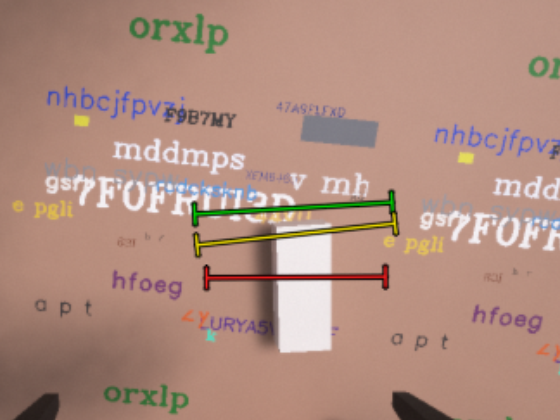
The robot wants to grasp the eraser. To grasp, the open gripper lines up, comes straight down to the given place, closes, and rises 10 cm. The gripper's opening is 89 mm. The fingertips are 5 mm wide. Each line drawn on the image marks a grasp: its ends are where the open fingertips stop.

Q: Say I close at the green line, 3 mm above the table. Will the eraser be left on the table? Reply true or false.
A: true
